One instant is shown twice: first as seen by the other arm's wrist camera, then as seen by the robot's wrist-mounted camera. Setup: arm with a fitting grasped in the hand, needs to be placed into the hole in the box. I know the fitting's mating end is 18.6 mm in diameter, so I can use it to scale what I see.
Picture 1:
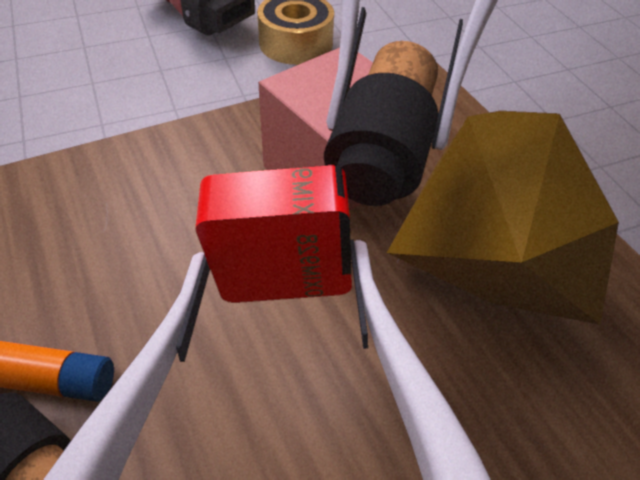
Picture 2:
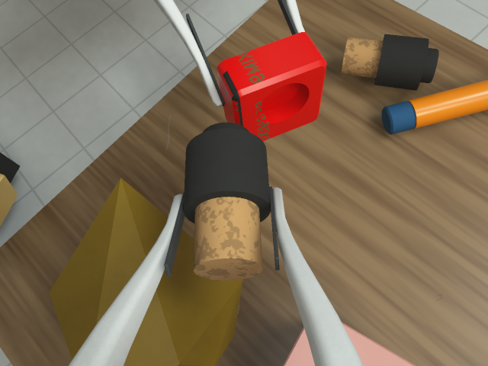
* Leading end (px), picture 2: [226, 137]
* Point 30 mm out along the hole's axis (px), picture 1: [275, 130]
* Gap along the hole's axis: 4.7 mm
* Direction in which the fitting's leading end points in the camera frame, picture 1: [-0.30, 0.80, -0.52]
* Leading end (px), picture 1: [365, 185]
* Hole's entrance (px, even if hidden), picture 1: [275, 206]
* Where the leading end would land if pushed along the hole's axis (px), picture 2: [221, 127]
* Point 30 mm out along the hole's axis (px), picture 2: [320, 169]
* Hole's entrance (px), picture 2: [283, 104]
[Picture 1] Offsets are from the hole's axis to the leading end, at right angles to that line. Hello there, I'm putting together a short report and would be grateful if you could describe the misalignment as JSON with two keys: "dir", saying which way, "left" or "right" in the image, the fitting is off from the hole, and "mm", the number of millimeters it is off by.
{"dir": "right", "mm": 24.7}
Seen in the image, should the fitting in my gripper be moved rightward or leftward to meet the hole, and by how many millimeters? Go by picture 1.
Leftward, 24.7 mm
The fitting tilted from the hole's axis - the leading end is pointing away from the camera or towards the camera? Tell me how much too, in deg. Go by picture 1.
Away, 4 degrees
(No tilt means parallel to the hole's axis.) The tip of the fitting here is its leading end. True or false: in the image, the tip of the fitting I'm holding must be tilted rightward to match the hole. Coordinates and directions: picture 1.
True
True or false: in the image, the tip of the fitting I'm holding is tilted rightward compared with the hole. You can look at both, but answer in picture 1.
False
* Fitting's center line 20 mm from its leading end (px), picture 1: [383, 133]
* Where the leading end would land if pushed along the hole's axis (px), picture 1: [367, 198]
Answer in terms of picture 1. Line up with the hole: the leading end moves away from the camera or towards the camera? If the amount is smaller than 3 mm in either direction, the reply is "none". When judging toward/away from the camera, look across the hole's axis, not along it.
none
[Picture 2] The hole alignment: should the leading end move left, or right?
Right
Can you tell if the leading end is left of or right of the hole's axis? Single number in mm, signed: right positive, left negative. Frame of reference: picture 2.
-24.0
